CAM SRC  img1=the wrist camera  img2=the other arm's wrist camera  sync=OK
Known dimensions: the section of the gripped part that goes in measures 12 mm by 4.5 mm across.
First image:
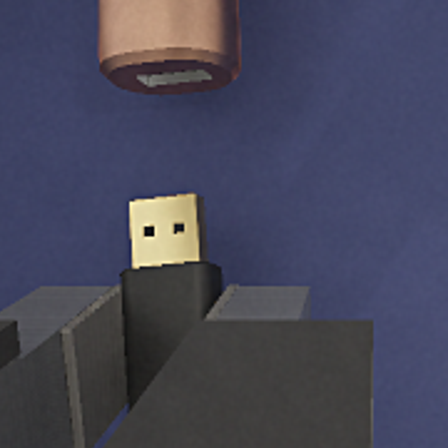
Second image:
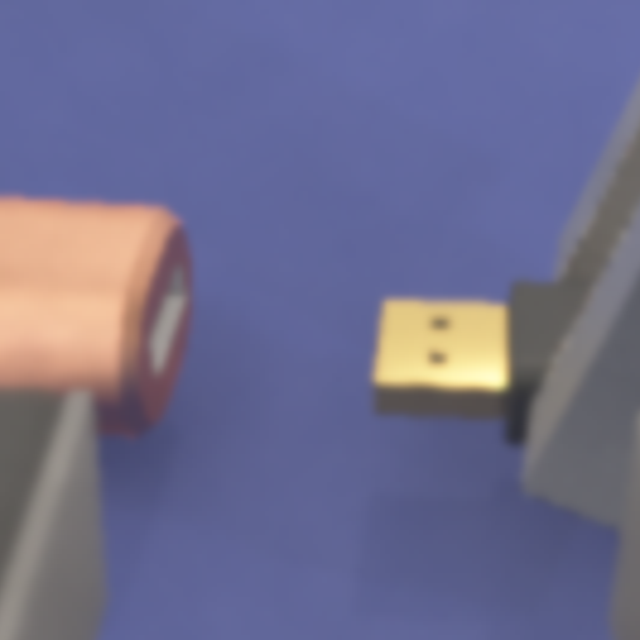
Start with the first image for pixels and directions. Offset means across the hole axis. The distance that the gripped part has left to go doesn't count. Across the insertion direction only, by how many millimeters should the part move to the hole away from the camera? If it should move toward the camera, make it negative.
-2 mm
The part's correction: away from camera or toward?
Toward the camera.
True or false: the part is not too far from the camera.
False
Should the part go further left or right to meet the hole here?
right
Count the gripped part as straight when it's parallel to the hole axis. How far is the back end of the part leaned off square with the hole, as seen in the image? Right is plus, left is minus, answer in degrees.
2°
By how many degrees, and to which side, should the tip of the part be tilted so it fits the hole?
2° to the right
